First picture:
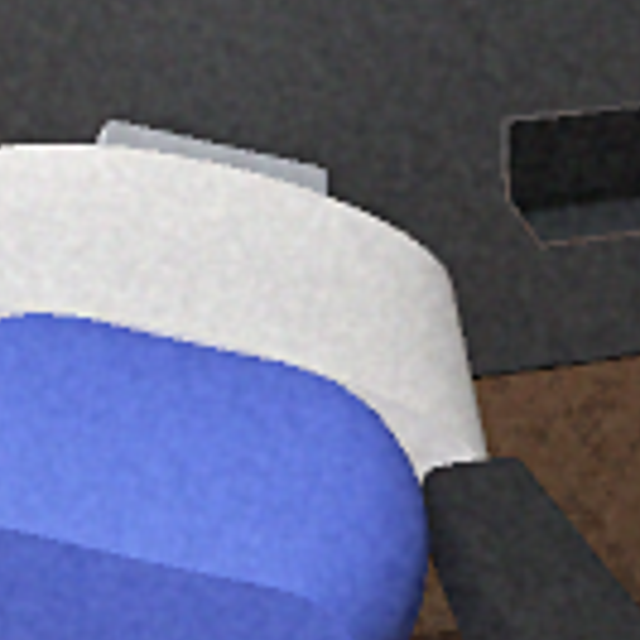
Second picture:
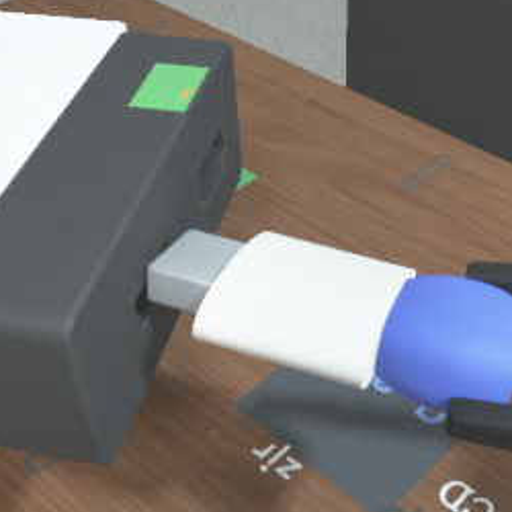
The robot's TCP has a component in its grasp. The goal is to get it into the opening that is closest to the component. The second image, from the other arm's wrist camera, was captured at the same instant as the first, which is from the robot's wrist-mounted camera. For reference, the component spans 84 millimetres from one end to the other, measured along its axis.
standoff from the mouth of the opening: 2.9 mm
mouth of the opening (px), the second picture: [155, 283]
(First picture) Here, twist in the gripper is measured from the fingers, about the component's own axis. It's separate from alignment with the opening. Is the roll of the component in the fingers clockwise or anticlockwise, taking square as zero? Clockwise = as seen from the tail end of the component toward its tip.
clockwise
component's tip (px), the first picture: [208, 183]
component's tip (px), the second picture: [169, 262]
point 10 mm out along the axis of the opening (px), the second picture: [195, 289]
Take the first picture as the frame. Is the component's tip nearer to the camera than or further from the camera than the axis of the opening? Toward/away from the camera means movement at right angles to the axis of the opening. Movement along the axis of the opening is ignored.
nearer
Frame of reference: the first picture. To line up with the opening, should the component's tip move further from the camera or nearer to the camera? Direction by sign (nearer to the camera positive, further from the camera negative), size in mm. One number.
-3.5
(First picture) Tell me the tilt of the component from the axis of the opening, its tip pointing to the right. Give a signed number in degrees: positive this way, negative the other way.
8
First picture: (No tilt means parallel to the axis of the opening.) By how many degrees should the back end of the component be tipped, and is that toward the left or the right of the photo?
8°, toward the right.
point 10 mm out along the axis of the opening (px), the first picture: [180, 245]
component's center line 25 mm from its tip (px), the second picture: [266, 290]
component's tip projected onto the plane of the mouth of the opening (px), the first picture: [205, 175]
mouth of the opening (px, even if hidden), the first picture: [175, 215]
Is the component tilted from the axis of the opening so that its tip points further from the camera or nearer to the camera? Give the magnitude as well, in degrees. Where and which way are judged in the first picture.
nearer, 1 degree
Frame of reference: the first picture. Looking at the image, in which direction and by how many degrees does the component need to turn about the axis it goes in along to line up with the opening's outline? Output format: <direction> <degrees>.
counterclockwise 16
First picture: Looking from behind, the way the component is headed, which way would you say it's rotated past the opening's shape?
Clockwise.
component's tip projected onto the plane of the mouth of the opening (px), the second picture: [157, 261]
